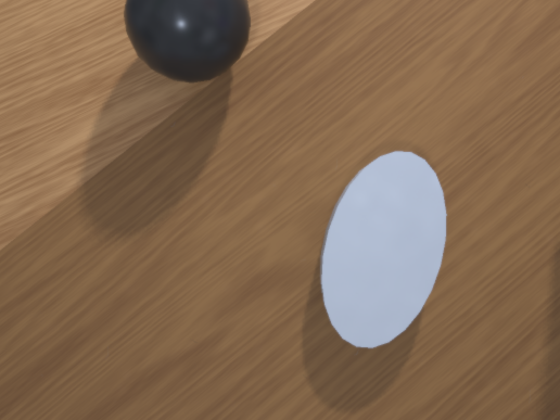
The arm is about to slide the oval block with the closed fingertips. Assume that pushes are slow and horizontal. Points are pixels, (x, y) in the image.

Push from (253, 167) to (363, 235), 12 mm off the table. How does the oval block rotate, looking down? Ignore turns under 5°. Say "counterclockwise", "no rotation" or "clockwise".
no rotation

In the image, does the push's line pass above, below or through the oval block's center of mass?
Through it

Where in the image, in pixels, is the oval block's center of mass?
(381, 245)

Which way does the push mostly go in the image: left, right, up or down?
right
